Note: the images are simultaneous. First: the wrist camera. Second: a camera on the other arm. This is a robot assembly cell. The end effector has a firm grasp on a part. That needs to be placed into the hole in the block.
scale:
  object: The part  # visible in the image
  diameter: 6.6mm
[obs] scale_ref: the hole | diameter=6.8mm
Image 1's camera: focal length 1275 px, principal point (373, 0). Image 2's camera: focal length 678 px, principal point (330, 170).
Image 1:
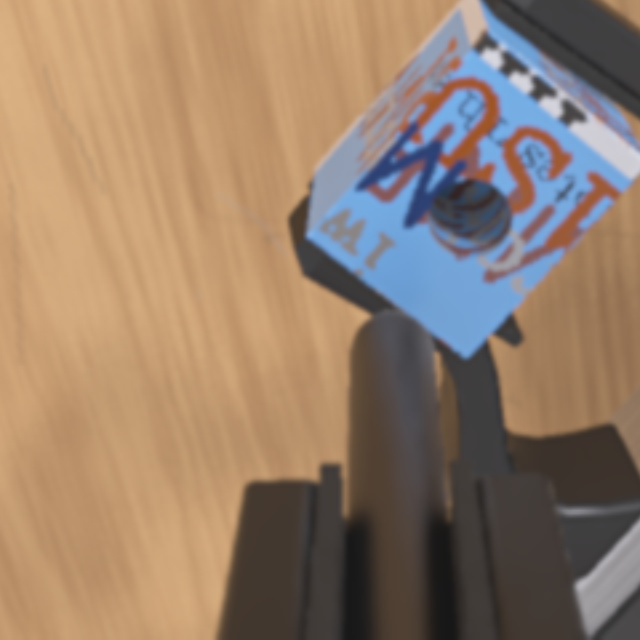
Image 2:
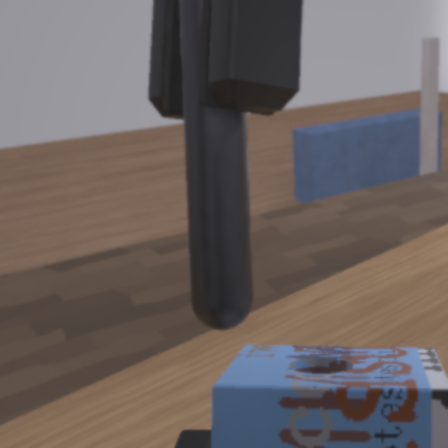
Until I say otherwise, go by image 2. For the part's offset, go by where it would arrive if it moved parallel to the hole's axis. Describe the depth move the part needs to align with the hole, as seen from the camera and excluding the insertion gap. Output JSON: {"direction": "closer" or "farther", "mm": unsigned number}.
{"direction": "closer", "mm": 1.1}
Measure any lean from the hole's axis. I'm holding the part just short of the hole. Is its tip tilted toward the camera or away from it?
Away from the camera.
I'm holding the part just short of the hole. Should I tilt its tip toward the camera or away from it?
Toward the camera.
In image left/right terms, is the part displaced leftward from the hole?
Yes
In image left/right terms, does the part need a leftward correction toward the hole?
No
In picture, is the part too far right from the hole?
No
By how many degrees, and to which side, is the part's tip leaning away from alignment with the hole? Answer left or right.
3 degrees, right
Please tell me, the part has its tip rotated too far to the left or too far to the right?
Too far to the right.
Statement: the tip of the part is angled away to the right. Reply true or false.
true
